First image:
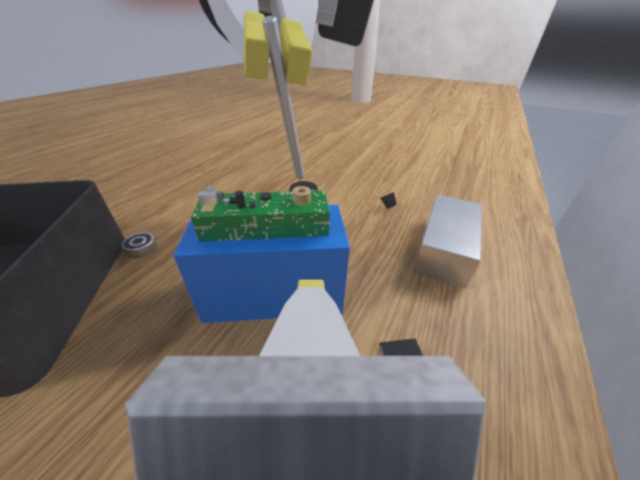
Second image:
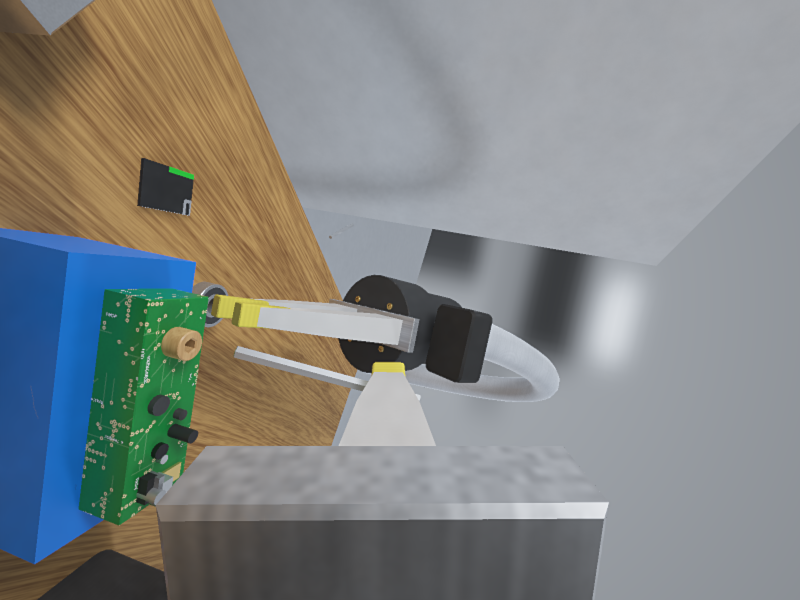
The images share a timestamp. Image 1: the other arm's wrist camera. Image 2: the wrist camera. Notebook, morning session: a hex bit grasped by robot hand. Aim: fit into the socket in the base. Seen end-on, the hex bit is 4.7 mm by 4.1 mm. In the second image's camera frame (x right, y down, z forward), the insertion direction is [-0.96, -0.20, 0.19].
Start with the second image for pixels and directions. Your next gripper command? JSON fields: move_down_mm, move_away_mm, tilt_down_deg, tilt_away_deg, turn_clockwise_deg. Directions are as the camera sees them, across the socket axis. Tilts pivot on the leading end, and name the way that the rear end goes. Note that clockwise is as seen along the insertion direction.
{"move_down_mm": 2.0, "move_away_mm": -7.1, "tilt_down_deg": 0, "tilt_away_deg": -21, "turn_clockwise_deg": 9}
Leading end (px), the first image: (300, 176)
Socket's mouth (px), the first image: (301, 190)
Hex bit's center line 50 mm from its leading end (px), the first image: (281, 81)
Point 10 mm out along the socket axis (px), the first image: (301, 173)
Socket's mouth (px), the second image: (191, 346)
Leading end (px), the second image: (235, 351)
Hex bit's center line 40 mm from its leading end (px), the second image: (345, 381)
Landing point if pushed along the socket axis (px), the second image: (206, 344)
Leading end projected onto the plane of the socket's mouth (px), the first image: (300, 196)
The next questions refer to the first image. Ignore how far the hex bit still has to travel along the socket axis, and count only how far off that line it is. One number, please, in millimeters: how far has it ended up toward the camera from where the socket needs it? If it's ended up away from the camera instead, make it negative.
+7 mm
